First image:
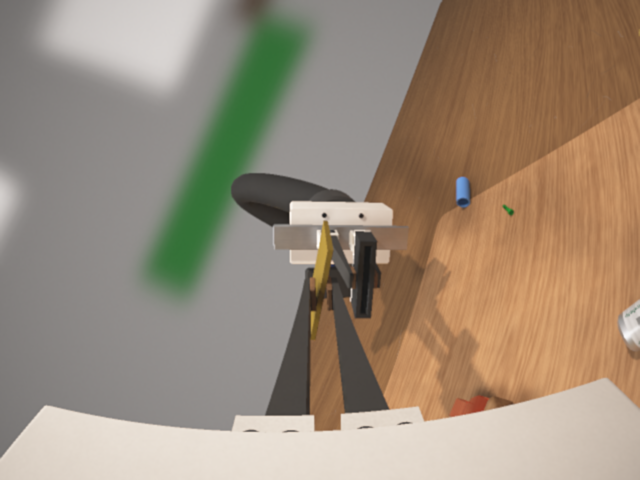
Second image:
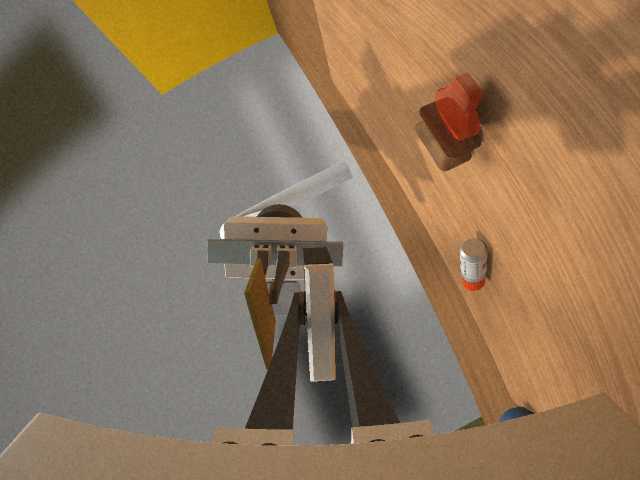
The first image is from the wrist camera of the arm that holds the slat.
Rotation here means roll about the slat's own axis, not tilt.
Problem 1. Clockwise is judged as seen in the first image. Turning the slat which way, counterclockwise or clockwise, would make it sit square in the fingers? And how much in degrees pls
Counterclockwise, 13°
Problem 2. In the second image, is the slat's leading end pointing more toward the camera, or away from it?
Toward
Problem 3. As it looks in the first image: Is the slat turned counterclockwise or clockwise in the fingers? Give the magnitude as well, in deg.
Clockwise, 13°
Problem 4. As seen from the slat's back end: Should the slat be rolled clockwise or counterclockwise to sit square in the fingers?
Counterclockwise
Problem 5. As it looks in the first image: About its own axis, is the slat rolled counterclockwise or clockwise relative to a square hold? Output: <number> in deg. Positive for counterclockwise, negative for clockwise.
-13
